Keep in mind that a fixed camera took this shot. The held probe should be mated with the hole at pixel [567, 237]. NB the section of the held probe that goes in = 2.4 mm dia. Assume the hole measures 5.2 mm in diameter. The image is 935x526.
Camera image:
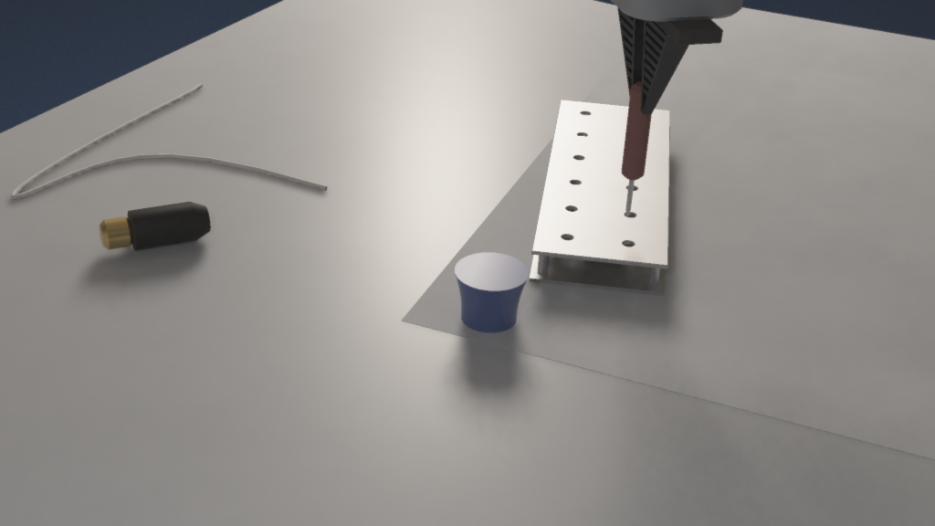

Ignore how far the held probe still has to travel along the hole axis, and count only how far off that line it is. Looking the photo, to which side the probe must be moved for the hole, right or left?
Left
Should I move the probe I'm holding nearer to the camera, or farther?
I should move it nearer.
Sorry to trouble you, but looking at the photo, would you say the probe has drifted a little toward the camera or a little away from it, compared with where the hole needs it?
away
